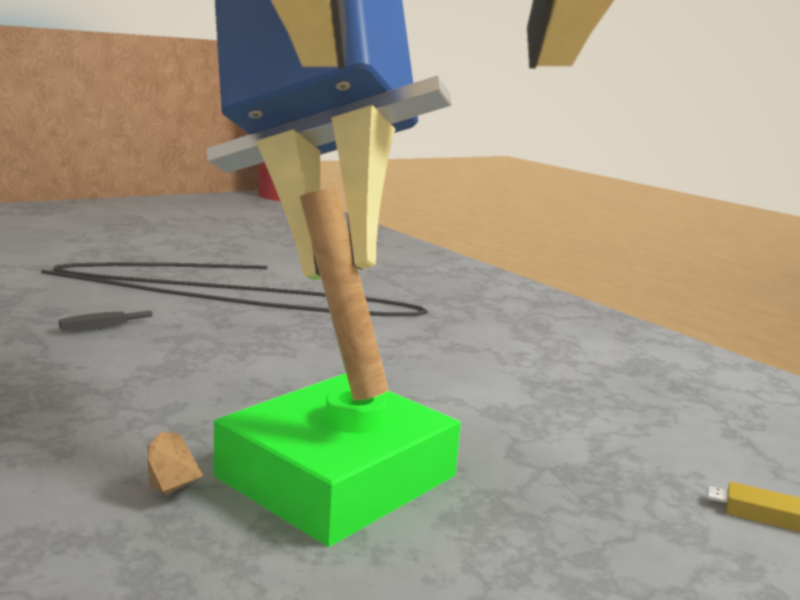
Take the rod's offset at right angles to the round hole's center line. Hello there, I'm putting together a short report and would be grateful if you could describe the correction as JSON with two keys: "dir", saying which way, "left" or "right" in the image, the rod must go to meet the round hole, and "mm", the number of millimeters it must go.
{"dir": "left", "mm": 5}

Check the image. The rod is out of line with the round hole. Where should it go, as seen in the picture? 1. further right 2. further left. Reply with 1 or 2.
2

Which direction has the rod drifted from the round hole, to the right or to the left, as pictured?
It has drifted to the right.

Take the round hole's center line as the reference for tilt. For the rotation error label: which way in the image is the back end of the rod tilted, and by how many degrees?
Left, 18°

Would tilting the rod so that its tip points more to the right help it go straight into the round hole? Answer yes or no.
no

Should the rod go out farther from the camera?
Yes

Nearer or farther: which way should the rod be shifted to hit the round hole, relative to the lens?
Farther

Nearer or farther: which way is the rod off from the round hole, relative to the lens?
Nearer

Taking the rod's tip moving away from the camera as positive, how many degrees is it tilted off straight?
-12°

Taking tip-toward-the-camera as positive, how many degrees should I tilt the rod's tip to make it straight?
-12 degrees

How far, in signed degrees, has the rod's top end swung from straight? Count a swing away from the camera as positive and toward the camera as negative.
+12°
